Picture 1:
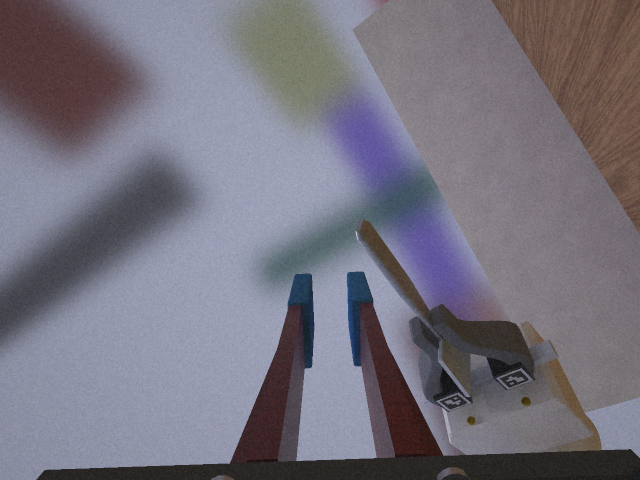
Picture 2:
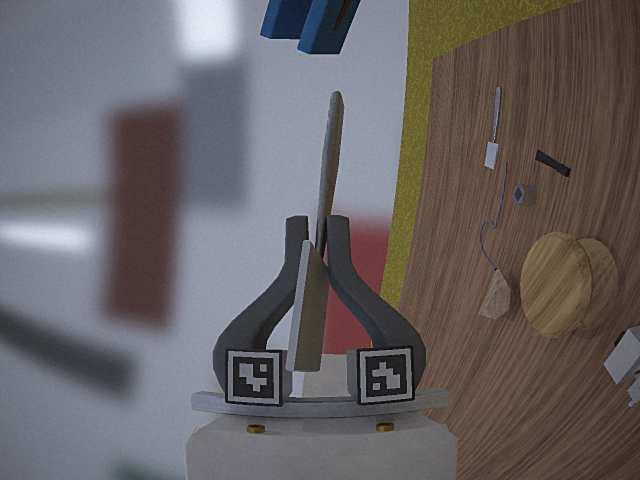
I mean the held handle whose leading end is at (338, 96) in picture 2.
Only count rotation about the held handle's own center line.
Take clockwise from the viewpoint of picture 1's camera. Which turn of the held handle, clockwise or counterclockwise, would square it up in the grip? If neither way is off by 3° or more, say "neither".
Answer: Counterclockwise

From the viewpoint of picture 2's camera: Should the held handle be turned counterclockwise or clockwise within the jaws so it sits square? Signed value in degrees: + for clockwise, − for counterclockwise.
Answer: 14

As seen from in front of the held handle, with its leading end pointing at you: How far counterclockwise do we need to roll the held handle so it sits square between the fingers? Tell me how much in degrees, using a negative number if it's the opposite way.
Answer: 14

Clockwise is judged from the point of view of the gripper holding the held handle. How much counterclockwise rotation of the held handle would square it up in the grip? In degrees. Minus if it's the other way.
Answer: -14
